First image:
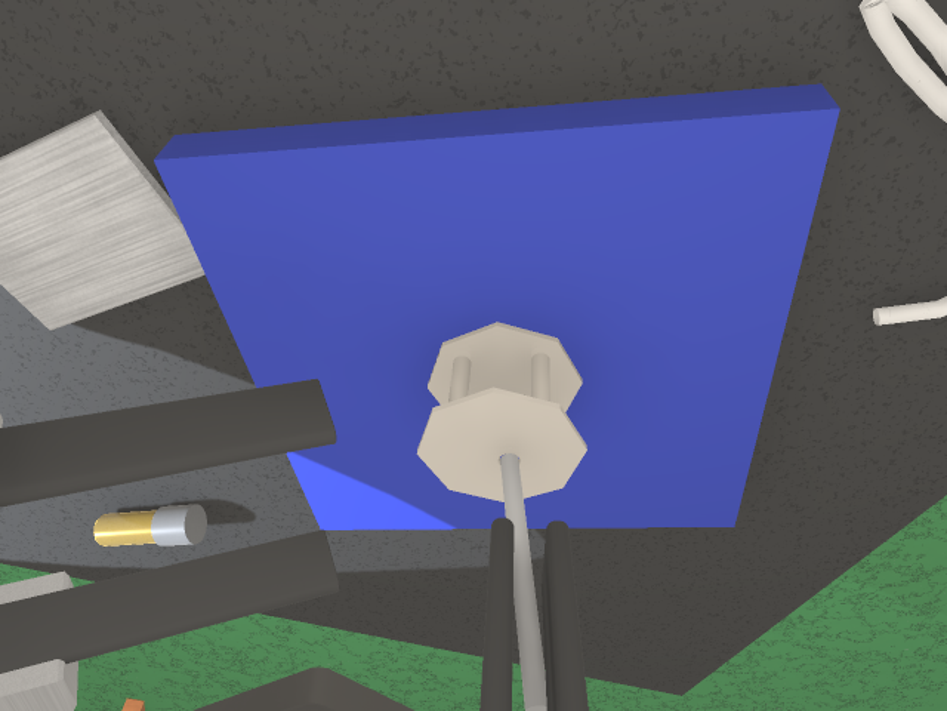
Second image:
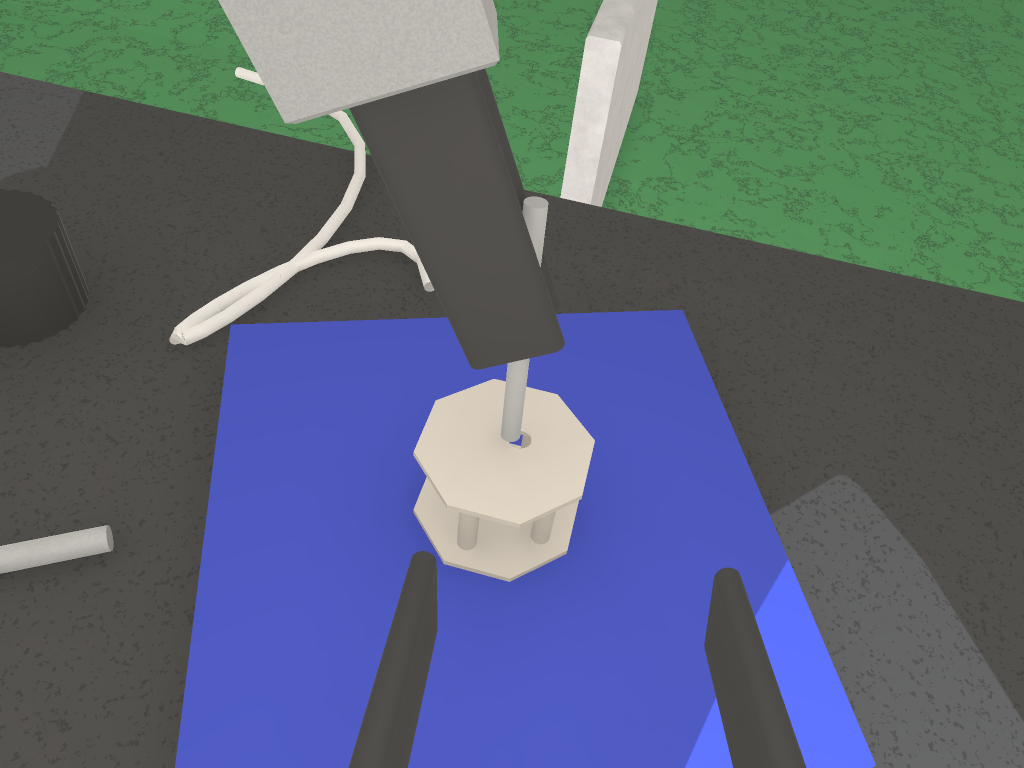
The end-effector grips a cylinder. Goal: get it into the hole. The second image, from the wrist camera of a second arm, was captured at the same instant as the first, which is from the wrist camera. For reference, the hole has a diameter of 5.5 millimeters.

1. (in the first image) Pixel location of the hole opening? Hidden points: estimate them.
(509, 461)
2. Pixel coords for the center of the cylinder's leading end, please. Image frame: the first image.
(509, 459)
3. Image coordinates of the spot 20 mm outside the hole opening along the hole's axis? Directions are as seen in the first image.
(507, 526)
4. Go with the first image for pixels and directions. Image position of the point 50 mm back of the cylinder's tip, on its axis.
(530, 649)
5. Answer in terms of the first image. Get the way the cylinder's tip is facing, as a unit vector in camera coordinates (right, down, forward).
[-0.05, -0.68, 0.73]
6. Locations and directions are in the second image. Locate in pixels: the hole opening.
(519, 438)
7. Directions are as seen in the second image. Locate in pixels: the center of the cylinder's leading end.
(510, 434)
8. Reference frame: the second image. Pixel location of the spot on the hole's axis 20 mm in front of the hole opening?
(528, 383)
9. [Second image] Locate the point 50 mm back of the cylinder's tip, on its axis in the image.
(530, 256)
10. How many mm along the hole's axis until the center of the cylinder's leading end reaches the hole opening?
1.4 mm
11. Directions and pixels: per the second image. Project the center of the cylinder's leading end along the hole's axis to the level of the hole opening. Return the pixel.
(509, 438)
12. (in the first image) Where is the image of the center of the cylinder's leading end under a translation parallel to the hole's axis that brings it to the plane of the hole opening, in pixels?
(509, 455)
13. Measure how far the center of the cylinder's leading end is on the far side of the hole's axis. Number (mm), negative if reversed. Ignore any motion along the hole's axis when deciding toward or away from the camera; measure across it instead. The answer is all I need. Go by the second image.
-0.4
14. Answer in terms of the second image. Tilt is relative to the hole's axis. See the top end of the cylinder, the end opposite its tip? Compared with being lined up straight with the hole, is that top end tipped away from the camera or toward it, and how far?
Away from the camera, 6 degrees.
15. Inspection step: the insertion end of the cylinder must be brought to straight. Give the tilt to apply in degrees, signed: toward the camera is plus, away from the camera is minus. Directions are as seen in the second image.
-6°
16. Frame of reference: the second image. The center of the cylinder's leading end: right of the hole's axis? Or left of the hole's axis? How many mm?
Left, 2.4 mm
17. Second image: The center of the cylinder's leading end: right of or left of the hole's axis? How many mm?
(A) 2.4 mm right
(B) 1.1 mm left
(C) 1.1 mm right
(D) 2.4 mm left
D
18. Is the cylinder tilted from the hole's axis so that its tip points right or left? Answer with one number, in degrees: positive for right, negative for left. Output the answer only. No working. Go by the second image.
1
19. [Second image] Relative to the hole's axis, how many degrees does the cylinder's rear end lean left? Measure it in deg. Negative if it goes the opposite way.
1
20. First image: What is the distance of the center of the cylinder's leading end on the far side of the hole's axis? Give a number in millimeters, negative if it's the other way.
-2.4
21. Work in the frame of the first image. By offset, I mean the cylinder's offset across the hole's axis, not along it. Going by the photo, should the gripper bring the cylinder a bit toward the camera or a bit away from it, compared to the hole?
A bit away from the camera, 2.4 mm.
